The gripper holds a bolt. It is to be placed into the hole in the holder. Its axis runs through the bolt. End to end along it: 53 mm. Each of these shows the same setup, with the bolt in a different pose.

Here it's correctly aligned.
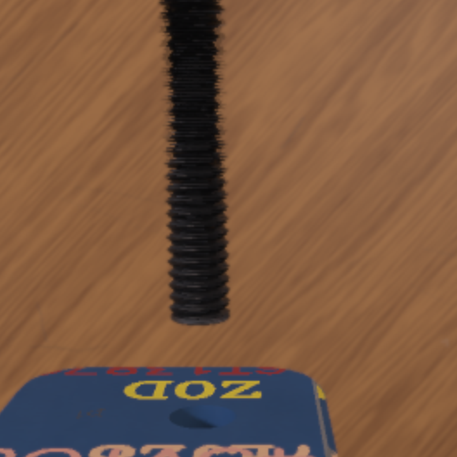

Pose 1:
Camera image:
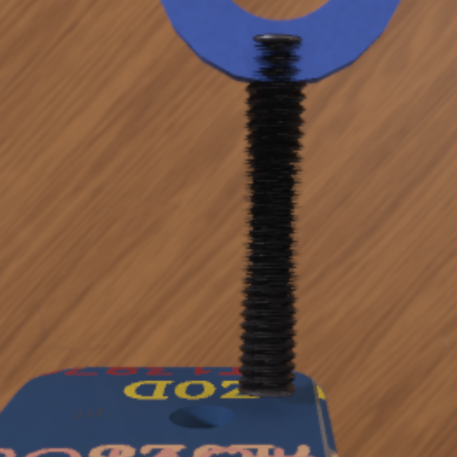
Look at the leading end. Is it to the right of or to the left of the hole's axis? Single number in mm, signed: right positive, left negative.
+6.4

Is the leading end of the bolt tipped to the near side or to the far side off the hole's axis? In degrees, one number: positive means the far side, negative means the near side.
-8

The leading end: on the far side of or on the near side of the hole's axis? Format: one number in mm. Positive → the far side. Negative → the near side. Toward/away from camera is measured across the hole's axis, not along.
+1.0

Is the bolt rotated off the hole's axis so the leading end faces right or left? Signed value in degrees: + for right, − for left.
-2
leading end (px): (266, 392)

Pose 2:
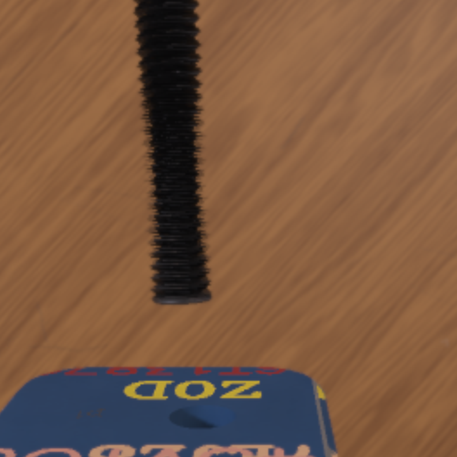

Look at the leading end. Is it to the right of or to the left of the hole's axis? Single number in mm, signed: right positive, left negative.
-1.7

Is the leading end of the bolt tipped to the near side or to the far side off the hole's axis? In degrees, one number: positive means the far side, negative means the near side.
-5

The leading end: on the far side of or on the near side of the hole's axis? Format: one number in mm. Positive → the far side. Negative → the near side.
-0.1

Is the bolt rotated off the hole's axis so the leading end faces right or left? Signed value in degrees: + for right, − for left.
+1
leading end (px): (182, 300)

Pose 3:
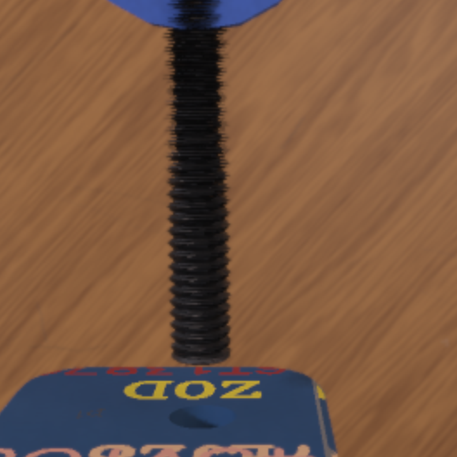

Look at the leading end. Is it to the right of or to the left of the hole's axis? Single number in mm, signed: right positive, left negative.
0.0

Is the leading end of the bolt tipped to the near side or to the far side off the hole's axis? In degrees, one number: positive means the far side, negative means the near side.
0

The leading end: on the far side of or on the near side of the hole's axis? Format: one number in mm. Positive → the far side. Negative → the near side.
-0.2

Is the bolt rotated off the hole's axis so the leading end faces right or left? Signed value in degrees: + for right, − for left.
-1
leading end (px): (201, 357)

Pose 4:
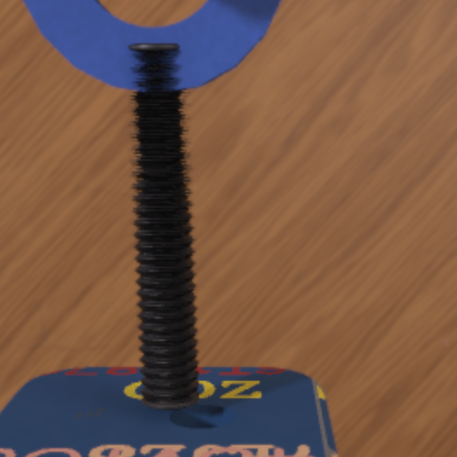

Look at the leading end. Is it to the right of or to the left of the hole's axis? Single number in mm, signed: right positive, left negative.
-3.2

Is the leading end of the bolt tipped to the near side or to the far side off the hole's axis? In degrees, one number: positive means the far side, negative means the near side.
-1

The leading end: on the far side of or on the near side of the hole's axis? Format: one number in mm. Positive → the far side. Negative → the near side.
+1.4

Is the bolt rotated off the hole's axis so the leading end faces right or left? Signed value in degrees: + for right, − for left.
0
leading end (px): (170, 401)
